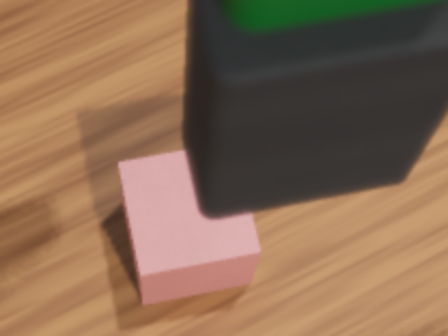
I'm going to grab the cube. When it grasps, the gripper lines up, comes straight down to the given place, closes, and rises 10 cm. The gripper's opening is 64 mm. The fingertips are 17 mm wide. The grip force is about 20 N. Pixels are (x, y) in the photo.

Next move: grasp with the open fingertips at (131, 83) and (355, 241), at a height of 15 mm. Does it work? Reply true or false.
false
